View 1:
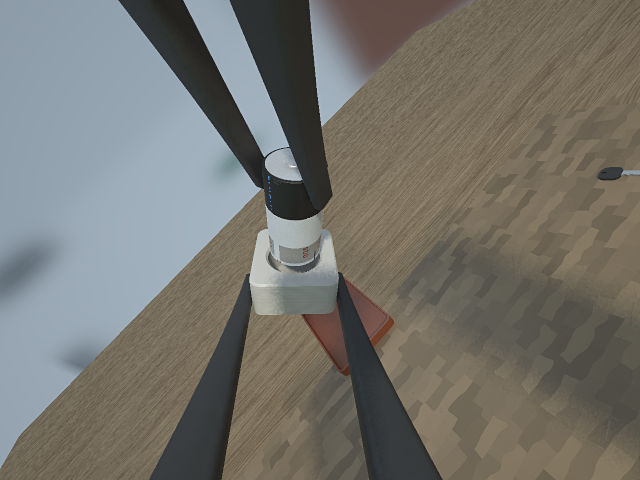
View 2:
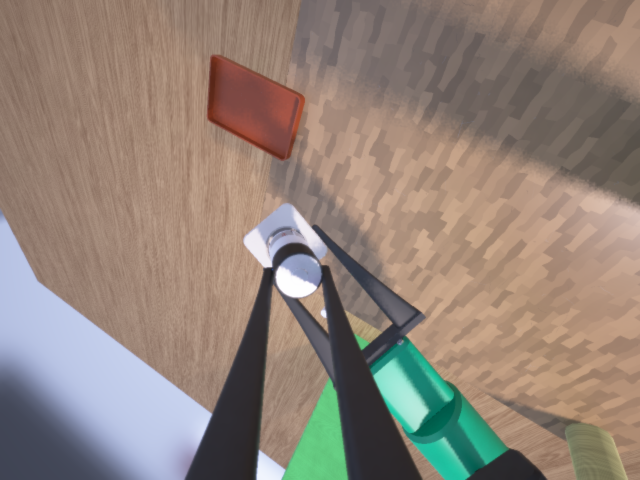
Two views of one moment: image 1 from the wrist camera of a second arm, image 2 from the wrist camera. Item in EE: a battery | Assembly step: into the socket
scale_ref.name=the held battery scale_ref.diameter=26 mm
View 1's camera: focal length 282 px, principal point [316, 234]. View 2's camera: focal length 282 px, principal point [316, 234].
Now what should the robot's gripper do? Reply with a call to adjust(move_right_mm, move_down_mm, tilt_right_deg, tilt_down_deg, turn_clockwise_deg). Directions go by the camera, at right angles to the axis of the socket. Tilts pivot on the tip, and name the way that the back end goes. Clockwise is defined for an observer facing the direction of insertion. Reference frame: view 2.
adjust(-0.9, -0.2, -7, -8, 0)
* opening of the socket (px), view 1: [294, 254]
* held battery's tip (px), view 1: [295, 246]
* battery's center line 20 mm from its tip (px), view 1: [295, 218]
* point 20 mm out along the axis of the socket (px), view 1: [293, 223]
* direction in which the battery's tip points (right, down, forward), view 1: [-0.05, 0.69, 0.72]
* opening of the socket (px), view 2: [286, 247]
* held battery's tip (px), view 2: [288, 248]
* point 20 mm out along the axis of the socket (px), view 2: [286, 251]
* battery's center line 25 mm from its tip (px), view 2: [292, 260]
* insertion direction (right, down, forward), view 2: [-0.09, -0.10, 0.99]
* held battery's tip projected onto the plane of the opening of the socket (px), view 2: [288, 247]
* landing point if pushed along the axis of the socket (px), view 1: [295, 255]
